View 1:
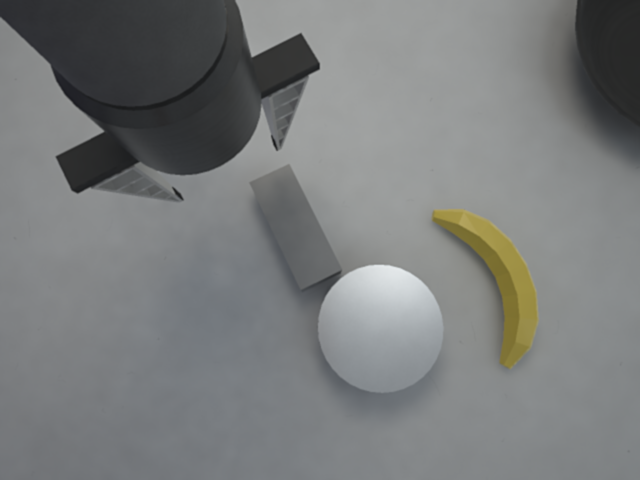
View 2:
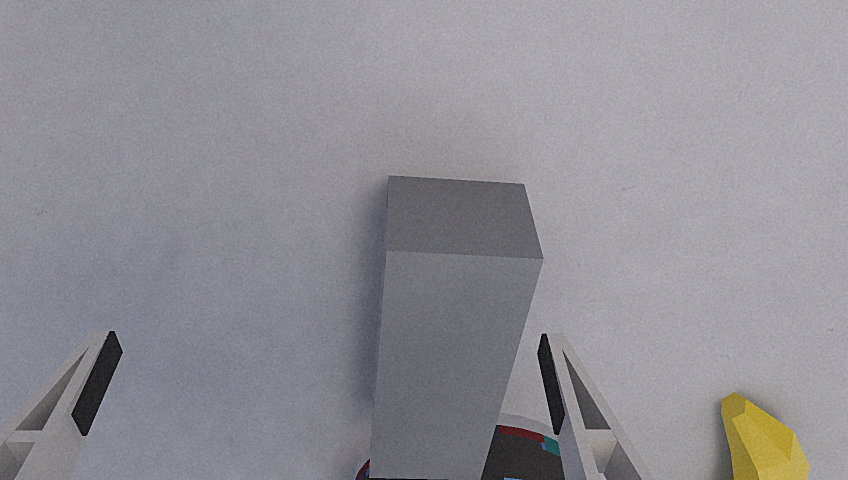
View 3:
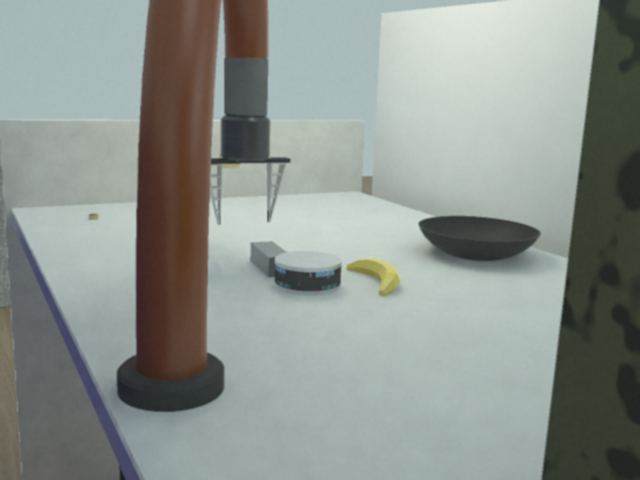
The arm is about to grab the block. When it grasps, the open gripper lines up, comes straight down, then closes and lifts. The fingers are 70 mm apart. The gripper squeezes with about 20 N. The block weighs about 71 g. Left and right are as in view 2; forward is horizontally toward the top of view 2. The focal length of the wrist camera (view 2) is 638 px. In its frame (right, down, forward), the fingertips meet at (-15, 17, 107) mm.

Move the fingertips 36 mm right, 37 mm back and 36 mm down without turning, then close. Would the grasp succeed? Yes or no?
Yes

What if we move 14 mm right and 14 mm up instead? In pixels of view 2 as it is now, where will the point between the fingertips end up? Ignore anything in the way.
(415, 410)

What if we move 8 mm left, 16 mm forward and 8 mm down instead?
(280, 242)

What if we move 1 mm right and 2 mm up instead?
(337, 352)
